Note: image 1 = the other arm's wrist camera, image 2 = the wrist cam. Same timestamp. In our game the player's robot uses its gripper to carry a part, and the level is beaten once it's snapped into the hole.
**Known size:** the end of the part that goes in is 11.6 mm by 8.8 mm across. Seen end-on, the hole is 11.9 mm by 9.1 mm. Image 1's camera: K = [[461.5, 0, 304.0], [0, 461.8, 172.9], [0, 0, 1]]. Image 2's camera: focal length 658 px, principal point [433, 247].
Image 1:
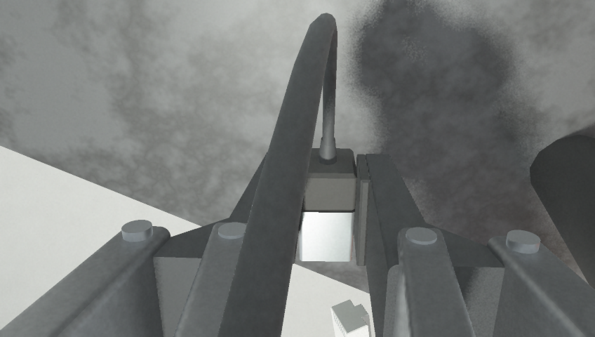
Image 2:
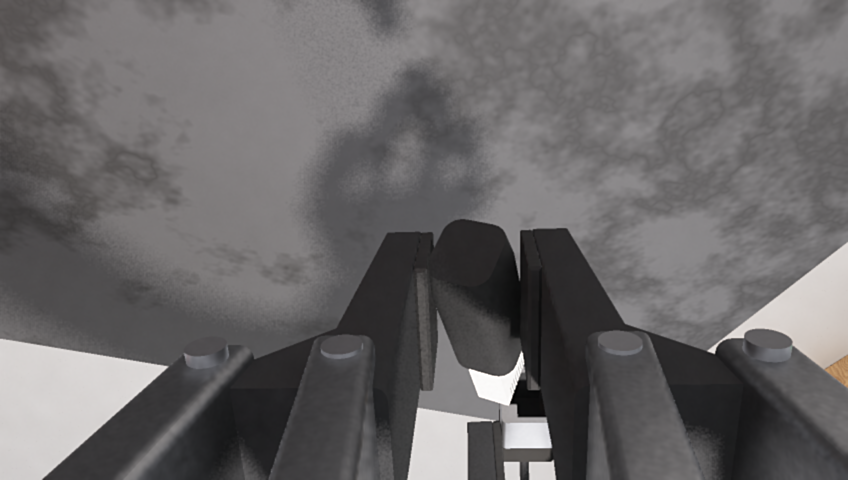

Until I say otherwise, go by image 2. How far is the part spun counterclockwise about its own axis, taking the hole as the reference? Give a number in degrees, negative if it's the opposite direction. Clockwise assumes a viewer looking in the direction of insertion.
-22.0
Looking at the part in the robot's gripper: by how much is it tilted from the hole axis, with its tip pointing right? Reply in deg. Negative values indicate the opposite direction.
8.4
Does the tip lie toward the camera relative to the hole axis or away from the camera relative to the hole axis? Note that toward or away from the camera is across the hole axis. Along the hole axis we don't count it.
toward
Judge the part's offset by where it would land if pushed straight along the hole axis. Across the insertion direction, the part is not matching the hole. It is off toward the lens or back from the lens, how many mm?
Toward the lens, 7.1 mm.
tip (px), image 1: [348, 315]
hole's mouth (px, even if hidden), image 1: [325, 243]
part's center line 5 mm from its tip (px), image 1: [350, 327]
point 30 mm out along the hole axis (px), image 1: [322, 318]
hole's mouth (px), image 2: [530, 394]
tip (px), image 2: [503, 377]
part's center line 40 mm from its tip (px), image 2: [471, 268]
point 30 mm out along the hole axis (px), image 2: [537, 331]
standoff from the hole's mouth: 21.8 mm
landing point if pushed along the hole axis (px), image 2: [501, 418]
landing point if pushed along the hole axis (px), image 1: [352, 258]
